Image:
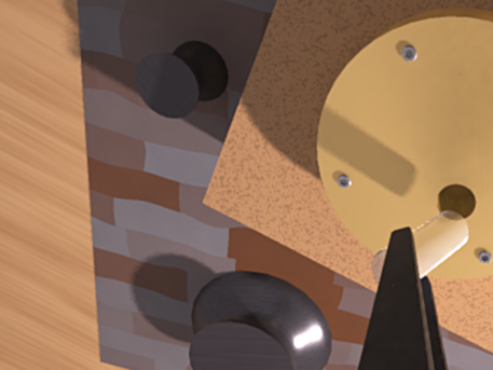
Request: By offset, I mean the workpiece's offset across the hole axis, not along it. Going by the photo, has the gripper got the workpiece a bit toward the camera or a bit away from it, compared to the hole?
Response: A bit away from the camera, 4.4 mm.

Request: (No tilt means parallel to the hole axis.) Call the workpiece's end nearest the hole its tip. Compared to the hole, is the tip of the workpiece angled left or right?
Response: Right.

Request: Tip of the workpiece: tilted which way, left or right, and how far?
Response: 21° to the right

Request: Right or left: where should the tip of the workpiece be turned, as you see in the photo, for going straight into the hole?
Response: left

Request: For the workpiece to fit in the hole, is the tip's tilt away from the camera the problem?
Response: Yes

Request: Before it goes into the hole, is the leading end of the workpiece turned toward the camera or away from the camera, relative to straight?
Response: away

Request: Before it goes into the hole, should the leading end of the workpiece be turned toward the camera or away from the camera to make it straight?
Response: toward
